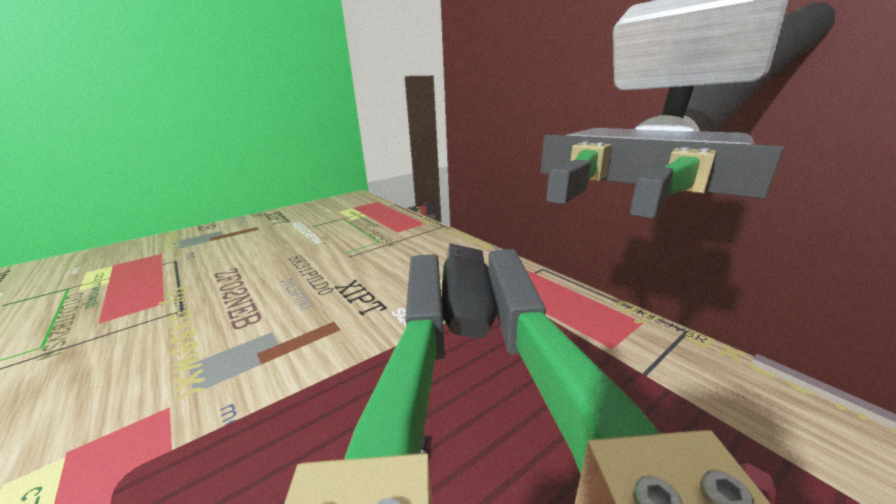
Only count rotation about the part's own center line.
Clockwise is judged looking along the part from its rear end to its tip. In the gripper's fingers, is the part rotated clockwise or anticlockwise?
Clockwise

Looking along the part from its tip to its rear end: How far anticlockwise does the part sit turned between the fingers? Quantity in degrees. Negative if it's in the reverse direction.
16.1

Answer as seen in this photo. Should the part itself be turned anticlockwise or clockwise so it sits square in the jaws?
Anticlockwise

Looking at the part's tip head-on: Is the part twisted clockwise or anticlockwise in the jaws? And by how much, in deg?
Anticlockwise, 16.1°
